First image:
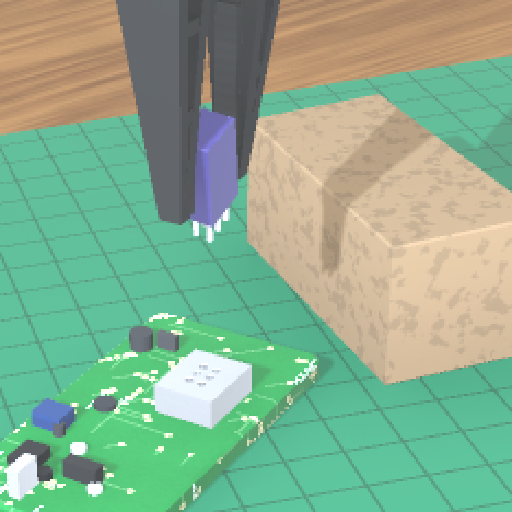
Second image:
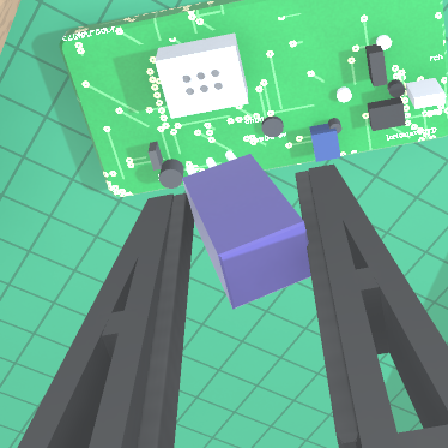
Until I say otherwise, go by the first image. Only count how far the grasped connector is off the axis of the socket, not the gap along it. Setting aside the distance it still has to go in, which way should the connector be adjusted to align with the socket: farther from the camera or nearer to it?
Farther

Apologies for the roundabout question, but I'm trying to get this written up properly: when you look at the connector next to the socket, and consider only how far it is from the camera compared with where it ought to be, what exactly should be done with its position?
Move it farther from the camera

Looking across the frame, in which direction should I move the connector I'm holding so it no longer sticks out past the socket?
To the left.

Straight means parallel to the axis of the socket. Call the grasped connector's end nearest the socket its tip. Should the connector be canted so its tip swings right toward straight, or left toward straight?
Left

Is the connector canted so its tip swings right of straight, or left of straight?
Right

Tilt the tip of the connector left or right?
Left

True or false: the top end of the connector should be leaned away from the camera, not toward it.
True
